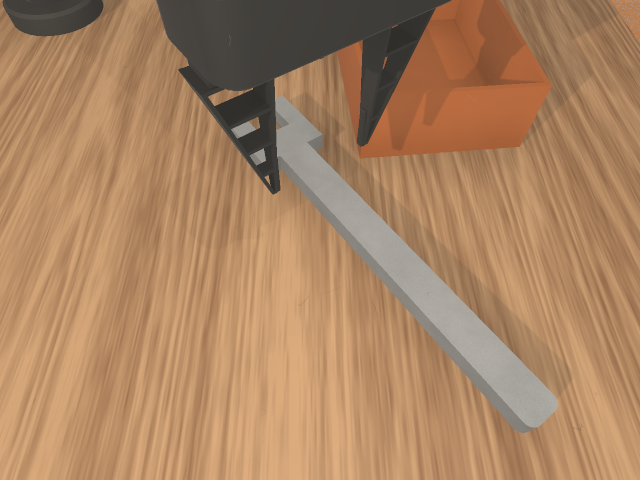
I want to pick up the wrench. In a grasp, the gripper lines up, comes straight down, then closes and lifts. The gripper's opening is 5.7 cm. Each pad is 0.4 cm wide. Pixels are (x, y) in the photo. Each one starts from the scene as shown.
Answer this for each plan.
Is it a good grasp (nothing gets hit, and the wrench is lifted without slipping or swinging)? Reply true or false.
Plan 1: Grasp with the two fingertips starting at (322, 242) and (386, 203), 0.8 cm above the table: true
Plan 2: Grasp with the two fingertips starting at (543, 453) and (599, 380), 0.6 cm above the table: false
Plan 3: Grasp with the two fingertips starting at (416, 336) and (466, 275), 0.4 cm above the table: false
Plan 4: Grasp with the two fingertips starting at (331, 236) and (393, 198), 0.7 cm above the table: true
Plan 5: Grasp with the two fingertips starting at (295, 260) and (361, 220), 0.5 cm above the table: false
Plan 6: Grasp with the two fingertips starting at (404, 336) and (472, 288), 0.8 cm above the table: false
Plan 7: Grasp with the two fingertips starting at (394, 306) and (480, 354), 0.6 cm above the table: false
